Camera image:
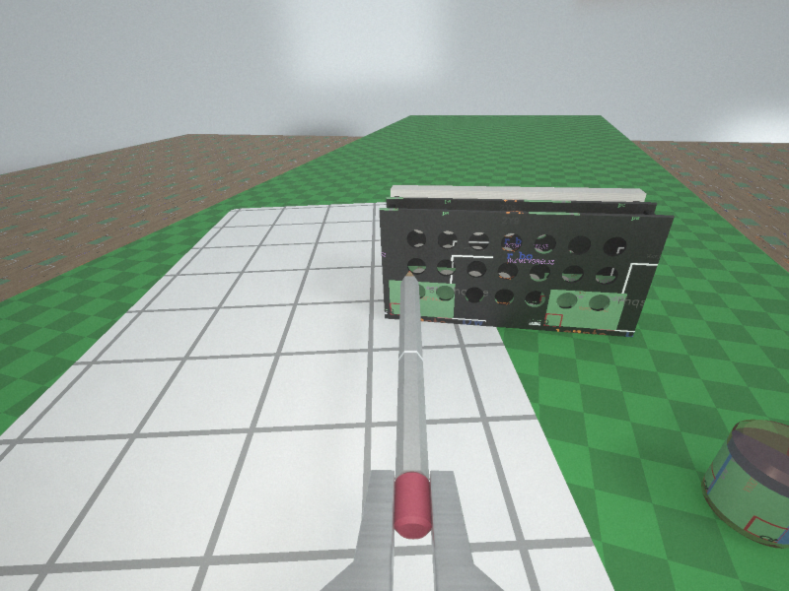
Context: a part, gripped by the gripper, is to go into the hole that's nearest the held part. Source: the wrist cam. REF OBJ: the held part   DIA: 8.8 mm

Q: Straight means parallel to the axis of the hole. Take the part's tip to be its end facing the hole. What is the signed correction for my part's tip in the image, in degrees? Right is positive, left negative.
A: 8°
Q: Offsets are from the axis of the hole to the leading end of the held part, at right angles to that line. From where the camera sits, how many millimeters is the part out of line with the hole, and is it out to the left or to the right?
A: 2.8 mm, to the left
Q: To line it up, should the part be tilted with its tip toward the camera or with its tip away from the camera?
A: Tilt it 2° with its tip toward the camera.
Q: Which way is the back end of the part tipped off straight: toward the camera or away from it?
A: The back end is tipped toward the camera.
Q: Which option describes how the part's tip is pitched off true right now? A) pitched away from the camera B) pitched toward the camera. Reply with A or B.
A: A
